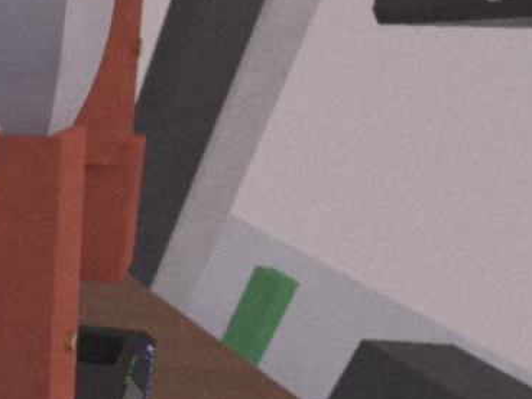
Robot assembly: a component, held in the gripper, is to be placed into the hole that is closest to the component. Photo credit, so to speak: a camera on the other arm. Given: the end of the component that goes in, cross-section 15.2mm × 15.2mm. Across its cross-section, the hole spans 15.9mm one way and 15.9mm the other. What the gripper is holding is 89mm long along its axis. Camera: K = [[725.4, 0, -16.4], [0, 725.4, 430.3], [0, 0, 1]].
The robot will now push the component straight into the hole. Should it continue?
Yes. It's lined up and straight, so push it straight in.

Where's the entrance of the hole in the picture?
[78, 345]

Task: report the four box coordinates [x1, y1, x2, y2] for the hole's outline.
[27, 326, 125, 365]

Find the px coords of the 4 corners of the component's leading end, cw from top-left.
[53, 255], [129, 262], [119, 283], [36, 275]

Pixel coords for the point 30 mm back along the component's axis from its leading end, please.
[100, 84]

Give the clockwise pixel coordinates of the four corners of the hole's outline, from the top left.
[46, 326], [125, 336], [114, 365], [27, 354]

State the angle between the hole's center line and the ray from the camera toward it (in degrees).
69°

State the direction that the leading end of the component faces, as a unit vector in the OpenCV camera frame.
[-0.02, 0.89, 0.46]

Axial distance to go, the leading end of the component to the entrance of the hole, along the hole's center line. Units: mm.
15 mm

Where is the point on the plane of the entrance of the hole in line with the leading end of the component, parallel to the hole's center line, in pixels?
[78, 345]
